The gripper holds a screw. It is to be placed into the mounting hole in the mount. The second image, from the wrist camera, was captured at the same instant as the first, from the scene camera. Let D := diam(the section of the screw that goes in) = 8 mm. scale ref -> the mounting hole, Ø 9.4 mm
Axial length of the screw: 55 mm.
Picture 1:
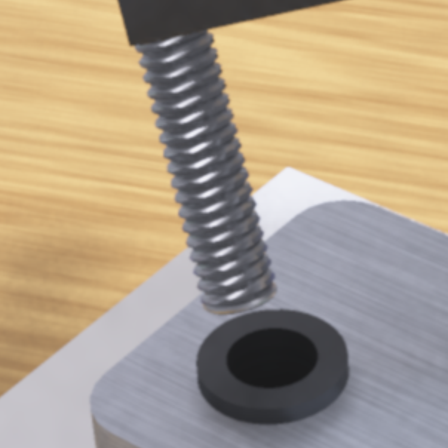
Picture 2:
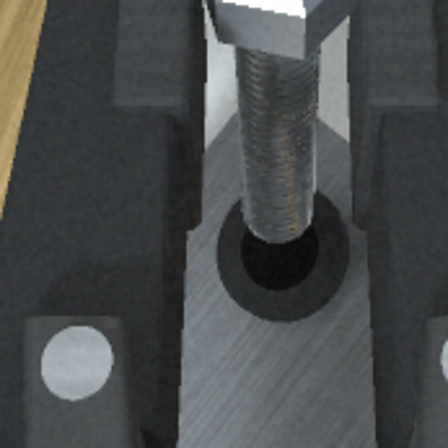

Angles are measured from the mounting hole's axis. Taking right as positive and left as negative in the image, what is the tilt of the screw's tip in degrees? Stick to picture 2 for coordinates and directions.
-18°
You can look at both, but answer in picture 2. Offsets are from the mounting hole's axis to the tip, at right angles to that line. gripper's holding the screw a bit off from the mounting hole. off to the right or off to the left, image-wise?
to the right
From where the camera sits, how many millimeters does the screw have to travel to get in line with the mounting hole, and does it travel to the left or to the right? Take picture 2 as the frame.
2 mm, to the left
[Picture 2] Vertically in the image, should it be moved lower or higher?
Lower
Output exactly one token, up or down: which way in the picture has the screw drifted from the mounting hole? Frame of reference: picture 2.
up
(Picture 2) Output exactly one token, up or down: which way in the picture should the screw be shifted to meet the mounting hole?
down
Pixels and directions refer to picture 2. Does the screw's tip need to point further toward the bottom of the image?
No
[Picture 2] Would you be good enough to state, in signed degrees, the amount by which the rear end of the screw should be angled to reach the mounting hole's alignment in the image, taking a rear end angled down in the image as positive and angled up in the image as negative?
+9°
